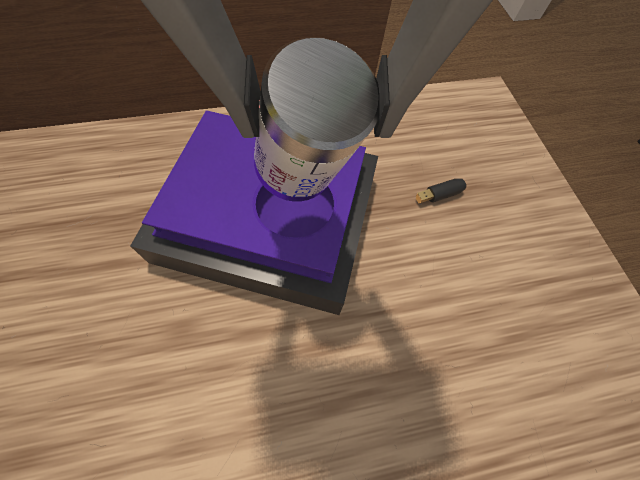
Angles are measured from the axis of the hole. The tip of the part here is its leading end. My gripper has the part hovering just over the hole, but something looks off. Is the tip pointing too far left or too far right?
Too far left.
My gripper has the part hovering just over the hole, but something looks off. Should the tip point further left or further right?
Further right.
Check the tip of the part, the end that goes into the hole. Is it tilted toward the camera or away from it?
Away from it
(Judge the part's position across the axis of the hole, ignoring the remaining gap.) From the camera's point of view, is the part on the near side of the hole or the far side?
The near side.
